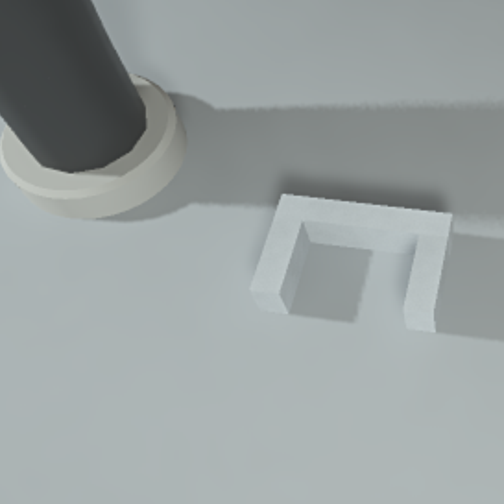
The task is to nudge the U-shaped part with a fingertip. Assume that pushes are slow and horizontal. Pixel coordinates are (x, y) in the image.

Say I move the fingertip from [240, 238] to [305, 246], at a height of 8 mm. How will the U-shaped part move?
It slides along with almost no turn.
